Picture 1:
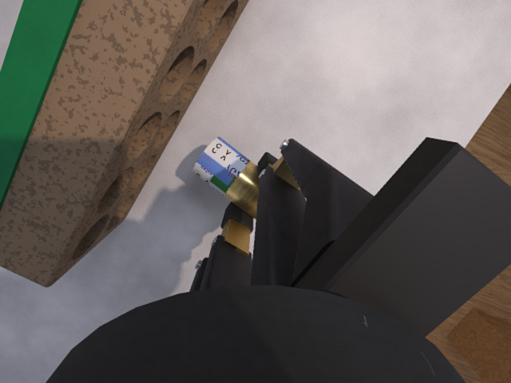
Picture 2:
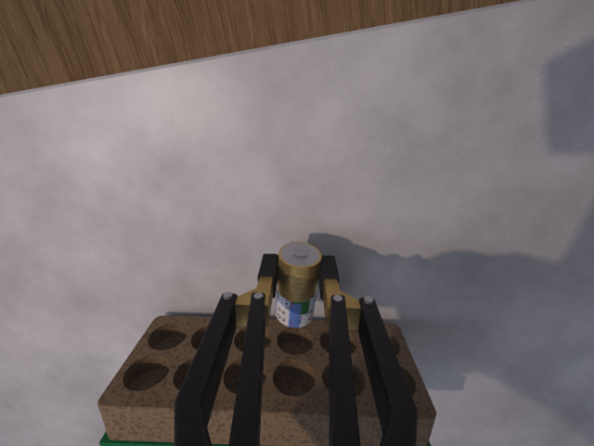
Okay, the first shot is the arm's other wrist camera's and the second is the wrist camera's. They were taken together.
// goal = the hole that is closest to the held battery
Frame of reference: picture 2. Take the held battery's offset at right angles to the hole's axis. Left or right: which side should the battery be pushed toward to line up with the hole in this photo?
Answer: right
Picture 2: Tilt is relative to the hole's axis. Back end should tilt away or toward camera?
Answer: away
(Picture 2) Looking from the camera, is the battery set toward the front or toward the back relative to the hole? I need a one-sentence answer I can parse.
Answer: It is set toward the front.
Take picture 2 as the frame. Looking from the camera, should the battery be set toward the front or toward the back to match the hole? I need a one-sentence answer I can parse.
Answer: It should be set toward the back.
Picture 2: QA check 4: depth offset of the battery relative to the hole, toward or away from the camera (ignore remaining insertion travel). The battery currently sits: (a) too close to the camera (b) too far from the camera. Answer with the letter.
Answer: a
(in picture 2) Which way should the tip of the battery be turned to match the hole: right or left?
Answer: Right
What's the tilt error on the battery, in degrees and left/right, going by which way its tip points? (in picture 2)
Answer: 3° left
